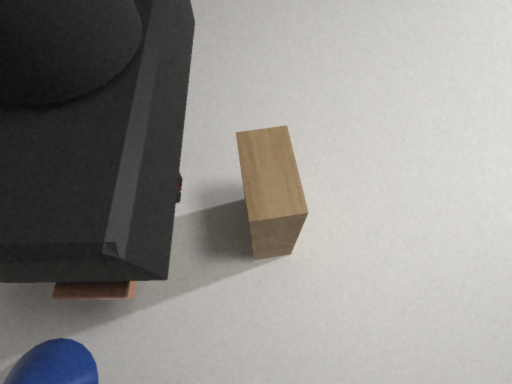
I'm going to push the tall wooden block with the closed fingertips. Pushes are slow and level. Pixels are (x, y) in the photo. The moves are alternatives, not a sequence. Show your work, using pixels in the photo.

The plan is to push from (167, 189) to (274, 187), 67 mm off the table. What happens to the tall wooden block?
Center of mass: (267, 203)
The push is 67 mm up, and the edge of the base is 14 mm past the center of mass.
Tipping takes table friction over about 0.2, and most tables have more.
Answer: It starts to tip over.

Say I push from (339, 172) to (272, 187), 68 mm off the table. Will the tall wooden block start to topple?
Center of mass: (267, 203)
The push is 68 mm up, and the edge of the base is 14 mm past the center of mass.
Tipping takes table friction over about 0.2, and most tables have more.
Answer: Yes
